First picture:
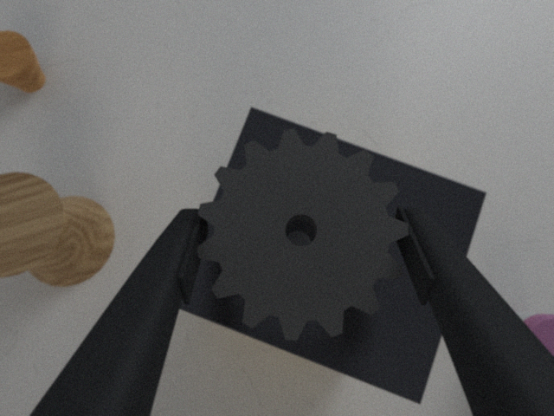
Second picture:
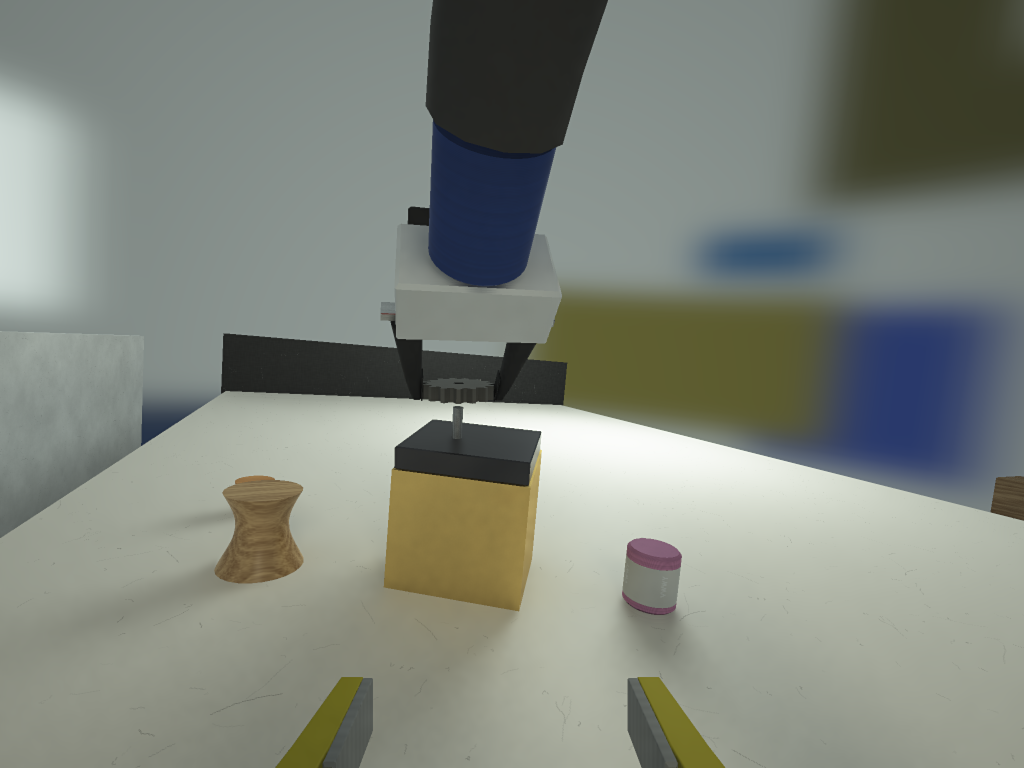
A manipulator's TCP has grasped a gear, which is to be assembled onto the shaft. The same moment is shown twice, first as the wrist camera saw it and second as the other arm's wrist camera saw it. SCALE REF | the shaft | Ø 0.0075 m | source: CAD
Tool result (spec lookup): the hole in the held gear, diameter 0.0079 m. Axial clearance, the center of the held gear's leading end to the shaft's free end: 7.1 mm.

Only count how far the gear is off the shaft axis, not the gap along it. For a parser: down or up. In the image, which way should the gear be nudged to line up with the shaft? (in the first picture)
down
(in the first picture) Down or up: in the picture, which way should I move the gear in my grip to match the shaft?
down
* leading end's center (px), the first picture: (299, 233)
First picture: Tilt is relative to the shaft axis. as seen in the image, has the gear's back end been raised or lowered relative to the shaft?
it's been raised.
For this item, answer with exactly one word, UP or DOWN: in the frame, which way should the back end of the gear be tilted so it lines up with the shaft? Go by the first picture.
DOWN
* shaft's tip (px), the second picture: (458, 407)
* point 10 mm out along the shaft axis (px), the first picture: (299, 242)
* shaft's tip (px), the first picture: (297, 243)
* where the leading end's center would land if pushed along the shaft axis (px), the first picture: (298, 234)
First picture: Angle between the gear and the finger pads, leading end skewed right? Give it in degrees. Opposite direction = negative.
1
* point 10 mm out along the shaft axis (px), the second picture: (458, 393)
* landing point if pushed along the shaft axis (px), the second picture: (458, 406)
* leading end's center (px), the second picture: (458, 396)
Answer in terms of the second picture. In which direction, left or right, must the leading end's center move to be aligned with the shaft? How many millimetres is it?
right, 0.1 mm
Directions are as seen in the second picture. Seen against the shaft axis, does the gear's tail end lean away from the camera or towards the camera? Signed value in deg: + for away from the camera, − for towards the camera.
1
